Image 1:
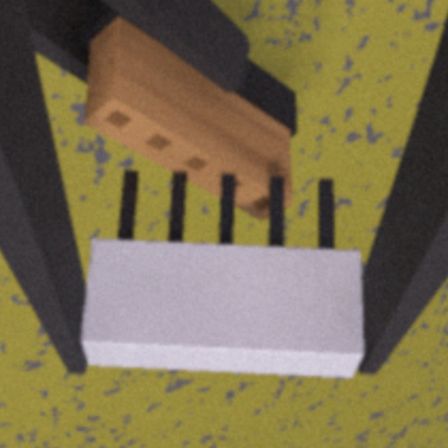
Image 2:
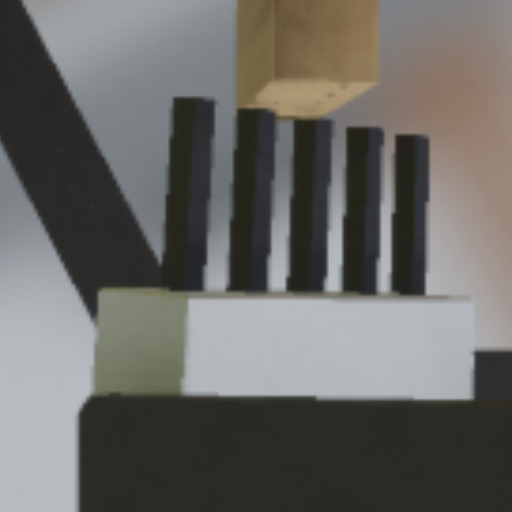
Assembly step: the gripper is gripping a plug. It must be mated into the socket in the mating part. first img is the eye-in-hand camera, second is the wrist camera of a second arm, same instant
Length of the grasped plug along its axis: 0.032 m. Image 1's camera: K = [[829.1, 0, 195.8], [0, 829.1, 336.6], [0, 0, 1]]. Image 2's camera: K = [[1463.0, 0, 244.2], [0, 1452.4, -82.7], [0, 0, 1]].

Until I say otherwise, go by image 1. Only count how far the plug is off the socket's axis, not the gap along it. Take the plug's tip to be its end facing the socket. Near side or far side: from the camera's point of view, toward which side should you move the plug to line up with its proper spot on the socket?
Near side

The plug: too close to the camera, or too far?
Too far

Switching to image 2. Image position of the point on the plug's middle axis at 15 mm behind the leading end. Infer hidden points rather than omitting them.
(306, 295)

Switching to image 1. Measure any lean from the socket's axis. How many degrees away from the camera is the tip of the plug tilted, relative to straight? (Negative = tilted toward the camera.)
-1.5°

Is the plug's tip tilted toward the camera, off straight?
Yes.

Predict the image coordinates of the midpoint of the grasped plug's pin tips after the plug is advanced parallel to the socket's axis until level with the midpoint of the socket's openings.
(228, 174)

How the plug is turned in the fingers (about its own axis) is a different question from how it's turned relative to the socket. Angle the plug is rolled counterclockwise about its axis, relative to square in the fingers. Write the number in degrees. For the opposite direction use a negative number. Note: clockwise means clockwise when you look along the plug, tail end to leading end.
+0.1

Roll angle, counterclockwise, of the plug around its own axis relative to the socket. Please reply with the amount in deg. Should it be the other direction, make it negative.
+42.8

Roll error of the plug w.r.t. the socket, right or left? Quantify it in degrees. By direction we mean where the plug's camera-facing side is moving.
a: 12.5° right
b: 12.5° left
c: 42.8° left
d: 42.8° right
c

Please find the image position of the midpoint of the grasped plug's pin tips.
(228, 178)

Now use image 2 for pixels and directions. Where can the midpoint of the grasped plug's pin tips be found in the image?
(313, 118)

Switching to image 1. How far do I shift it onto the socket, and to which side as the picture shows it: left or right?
5.4 mm to the left

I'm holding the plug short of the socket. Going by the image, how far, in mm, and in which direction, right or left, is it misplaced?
5.4 mm, right

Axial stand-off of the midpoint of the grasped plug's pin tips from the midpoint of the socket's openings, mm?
0.8 mm

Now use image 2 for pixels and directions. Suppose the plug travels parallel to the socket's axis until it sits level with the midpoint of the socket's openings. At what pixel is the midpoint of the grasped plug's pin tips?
(313, 109)

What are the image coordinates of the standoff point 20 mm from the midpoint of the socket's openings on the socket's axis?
(295, 351)

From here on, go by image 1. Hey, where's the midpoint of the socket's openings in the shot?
(195, 166)

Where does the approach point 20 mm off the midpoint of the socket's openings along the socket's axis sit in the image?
(193, 274)

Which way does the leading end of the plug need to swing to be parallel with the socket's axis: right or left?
left

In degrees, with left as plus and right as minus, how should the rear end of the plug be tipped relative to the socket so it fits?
-2.1°

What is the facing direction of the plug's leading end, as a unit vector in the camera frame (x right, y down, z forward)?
[0.05, -0.92, 0.39]

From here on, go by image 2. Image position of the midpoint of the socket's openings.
(295, 104)

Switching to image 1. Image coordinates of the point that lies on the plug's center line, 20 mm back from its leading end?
(223, 287)

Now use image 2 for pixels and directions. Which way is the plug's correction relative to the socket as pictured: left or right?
Left

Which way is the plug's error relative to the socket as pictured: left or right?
Right

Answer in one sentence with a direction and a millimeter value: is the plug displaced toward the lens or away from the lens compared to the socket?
It is displaced 5.6 mm away from the lens.

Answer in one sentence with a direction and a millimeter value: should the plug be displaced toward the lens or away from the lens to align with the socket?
It should be displaced 5.6 mm toward the lens.
